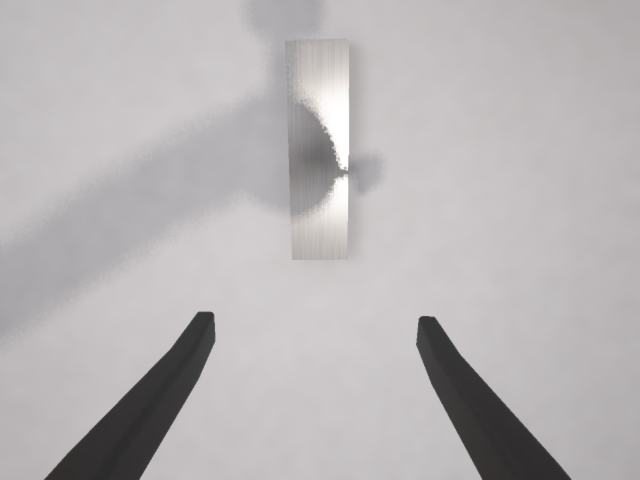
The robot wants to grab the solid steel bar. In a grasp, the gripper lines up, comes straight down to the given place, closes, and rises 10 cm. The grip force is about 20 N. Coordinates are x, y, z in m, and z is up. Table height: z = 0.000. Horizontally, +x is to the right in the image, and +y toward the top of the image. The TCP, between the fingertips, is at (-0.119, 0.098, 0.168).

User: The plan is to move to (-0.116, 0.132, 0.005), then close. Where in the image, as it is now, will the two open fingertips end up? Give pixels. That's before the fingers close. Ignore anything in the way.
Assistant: (271, 158) and (376, 161)

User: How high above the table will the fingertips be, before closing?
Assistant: 0.005 m

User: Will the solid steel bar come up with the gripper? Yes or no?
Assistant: Yes
